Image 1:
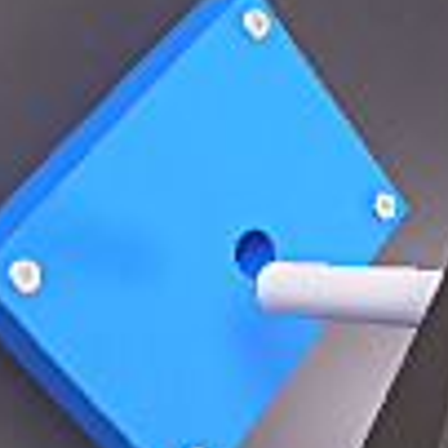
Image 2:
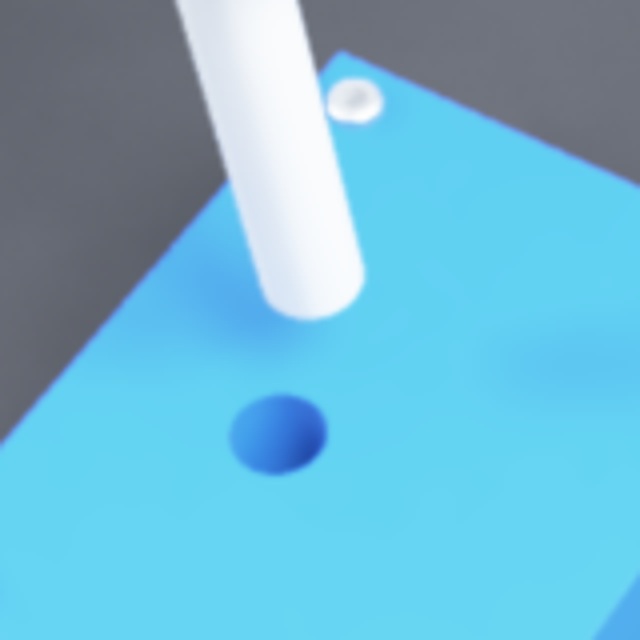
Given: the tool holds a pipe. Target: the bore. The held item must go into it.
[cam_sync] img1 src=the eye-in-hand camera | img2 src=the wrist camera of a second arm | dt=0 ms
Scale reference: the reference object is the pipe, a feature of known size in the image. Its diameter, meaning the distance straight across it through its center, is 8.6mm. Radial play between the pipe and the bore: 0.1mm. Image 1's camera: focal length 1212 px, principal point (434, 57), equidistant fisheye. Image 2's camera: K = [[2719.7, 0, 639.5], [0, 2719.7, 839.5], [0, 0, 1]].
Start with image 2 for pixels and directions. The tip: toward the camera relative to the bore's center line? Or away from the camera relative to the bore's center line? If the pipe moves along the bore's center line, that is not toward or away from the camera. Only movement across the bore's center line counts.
away
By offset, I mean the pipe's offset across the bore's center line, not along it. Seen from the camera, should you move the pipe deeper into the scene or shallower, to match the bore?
Shallower
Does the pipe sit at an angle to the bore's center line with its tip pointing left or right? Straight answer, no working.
right
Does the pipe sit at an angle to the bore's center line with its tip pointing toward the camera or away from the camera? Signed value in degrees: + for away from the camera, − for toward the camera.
-2
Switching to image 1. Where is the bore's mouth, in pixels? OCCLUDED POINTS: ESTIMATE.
(255, 254)
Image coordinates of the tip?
(276, 288)
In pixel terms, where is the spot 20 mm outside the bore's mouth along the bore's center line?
(330, 252)
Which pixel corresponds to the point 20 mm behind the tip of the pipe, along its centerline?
(364, 294)
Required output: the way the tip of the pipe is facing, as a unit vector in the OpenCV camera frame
[-0.76, 0.08, 0.64]
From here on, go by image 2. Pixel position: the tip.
(312, 278)
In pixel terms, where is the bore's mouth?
(278, 434)
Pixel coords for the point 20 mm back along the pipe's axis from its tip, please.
(266, 110)
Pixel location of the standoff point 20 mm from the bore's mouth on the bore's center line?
(247, 289)
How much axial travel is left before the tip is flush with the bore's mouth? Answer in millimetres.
13 mm
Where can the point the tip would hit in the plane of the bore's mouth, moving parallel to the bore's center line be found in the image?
(329, 370)
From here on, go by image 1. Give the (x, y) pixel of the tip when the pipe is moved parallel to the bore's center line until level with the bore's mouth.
(229, 287)
